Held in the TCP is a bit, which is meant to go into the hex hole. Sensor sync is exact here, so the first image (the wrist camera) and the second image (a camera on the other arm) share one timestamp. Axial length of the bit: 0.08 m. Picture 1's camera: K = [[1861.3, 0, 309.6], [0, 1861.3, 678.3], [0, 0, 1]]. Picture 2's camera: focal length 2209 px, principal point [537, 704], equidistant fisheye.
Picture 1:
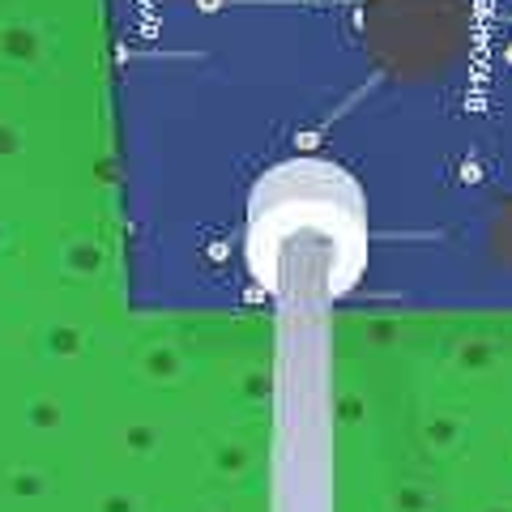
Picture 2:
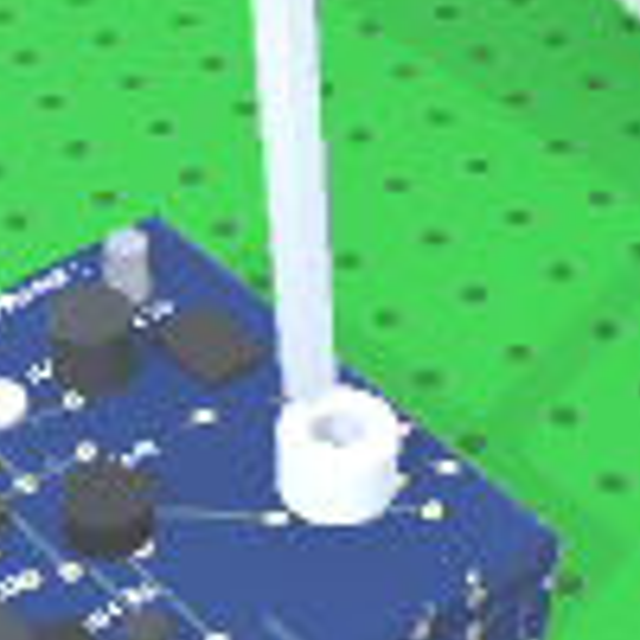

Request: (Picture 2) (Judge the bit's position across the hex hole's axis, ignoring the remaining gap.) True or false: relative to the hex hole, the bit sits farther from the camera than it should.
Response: False

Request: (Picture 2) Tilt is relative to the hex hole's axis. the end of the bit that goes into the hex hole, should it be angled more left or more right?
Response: left

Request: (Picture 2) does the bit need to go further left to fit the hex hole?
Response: no

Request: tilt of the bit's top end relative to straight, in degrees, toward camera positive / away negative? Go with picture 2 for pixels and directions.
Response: +3°

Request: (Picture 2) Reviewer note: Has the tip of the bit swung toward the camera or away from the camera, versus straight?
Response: The tip has swung 3° away from the camera.
